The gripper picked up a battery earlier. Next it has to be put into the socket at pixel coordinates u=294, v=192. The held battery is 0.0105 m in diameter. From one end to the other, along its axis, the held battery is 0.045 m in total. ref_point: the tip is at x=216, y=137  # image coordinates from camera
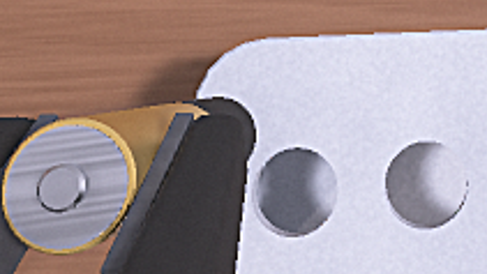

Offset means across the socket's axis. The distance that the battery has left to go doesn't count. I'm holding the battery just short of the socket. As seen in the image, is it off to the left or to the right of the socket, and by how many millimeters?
To the left, 10.2 mm

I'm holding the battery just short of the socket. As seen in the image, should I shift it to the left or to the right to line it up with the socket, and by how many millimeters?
To the right, 10.2 mm

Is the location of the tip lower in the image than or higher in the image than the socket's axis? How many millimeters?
7.2 mm higher

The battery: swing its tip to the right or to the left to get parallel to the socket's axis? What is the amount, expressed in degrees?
0 degrees

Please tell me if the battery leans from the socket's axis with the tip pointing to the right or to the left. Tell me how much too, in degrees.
0 degrees
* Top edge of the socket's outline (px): x=297, y=147
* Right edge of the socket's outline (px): x=337, y=191
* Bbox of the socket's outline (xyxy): [251, 147, 337, 237]
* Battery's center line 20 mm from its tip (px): x=165, y=154
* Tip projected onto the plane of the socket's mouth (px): x=221, y=136
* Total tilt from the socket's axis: 1 degree
